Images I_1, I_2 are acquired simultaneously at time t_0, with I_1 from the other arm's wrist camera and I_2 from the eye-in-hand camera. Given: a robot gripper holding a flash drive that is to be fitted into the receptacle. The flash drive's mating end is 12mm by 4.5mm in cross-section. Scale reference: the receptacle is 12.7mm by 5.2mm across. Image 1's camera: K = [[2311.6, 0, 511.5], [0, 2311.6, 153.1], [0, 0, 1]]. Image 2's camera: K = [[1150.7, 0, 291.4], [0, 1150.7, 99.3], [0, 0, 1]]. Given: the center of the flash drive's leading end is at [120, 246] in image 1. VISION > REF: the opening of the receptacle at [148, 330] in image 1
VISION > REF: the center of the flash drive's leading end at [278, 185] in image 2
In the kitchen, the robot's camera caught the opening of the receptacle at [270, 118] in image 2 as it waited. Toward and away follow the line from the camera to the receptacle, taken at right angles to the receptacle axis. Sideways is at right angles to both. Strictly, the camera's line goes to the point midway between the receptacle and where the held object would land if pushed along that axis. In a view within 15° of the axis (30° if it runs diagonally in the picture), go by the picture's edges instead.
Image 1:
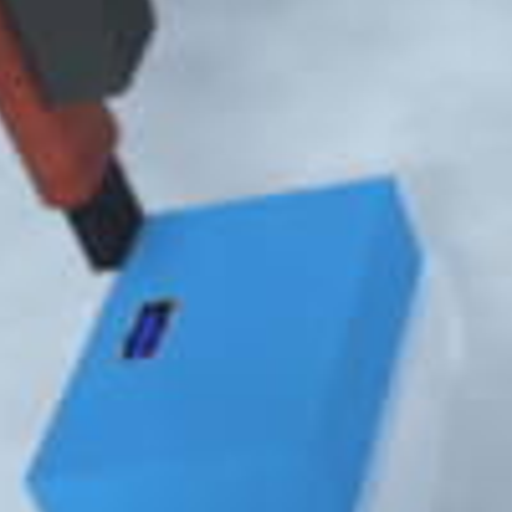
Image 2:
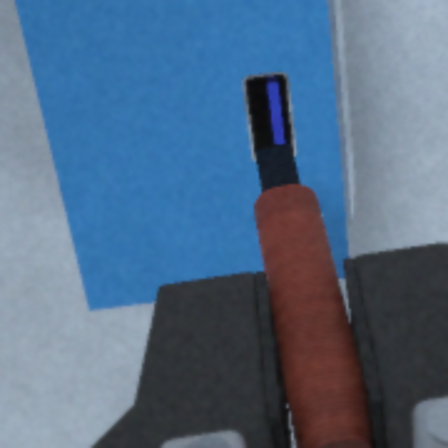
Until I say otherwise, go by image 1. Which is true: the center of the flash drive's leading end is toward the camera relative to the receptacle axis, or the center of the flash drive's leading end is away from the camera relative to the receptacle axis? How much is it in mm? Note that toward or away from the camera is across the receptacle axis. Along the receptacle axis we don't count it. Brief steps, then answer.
Image 1: tip at [120, 246], receptacle at [148, 330]
Image 2: tip at [278, 185], receptacle at [270, 118]
Let g be the gap along the axis, d the offset away from image 1's camera, and s the offset to the right in image 1
s ≈ 1.2 mm
In image 1 it looks 11.3 mm out along the axis: 0.85 g + 0.52 d = 11.3
In image 2 it looks 0.0 mm across the axis (right is positive): 0.47 d - 0.88 s = 0.0
Solving: g = 11.9 mm, d = 2.2 mm
Final answer: 2.2 mm away
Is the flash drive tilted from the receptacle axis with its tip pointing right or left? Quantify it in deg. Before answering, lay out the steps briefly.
Tip at [120, 246]
10 mm back along its center line: [90, 183]
If it were straight, that would be at [93, 184]
The difference has a component of 2.2 px left
At about 7.94 px/mm, that's 2.2 / 7.94 = 0.3 mm
Its tail end leans asin(0.3 / 10) = 2° that way, so its tip points right
Final answer: 2° right
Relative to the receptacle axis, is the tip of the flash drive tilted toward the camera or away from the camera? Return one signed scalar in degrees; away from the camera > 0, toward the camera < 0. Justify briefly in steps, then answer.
If it were straight, the flash drive would be seen about 61° from end-on
It's seen about 64° from end-on
Its tail end leans 64 - 61 = 3° away from the camera, so its tip points toward the camera
Final answer: -3
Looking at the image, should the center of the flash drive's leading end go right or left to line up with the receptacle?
left
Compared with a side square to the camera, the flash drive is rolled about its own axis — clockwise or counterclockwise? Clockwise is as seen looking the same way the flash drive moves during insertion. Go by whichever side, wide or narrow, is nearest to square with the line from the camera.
clockwise
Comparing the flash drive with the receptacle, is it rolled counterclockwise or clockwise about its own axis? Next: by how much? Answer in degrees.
2° counterclockwise
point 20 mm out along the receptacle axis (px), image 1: [93, 207]
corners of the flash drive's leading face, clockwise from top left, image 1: [117, 224], [147, 217], [125, 269], [93, 276]
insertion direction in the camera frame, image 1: [0.27, 0.82, 0.51]
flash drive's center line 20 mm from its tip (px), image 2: [302, 293]
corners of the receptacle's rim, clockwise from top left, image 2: [244, 78], [285, 73], [294, 155], [255, 160]
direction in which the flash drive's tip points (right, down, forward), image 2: [-0.14, -0.52, 0.84]
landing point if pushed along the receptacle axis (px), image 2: [272, 134]
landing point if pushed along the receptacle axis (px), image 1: [152, 318]
